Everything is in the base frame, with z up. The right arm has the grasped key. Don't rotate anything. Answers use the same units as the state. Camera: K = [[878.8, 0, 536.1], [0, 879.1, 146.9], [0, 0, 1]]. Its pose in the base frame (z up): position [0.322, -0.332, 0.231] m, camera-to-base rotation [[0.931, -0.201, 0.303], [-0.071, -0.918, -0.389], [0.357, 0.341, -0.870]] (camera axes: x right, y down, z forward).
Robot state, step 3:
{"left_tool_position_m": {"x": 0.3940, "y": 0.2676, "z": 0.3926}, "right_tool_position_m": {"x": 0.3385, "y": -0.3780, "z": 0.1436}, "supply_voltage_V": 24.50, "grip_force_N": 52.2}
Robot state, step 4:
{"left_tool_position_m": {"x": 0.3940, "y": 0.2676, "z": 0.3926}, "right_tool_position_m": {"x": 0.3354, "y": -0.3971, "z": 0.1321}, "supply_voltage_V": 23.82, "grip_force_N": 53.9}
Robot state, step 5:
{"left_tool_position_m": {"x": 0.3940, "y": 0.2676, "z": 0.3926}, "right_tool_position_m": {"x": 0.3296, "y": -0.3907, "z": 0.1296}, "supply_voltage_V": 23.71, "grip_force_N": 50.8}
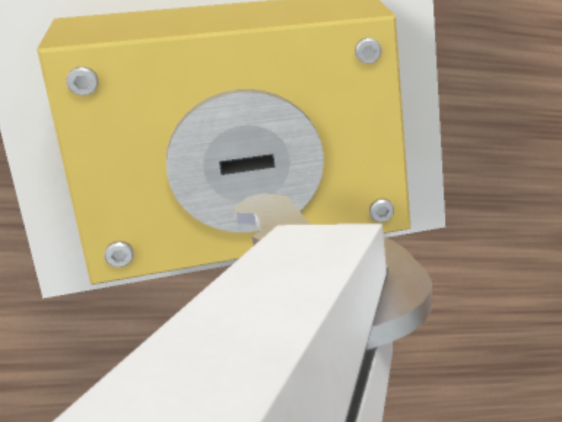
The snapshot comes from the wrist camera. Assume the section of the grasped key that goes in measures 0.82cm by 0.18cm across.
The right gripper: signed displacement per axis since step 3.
{"x": -0.0089, "y": -0.0127, "z": -0.0140}

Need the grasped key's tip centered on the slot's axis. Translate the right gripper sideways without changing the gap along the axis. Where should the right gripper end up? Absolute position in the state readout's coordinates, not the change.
{"x": 0.3294, "y": -0.3909, "z": 0.1296}
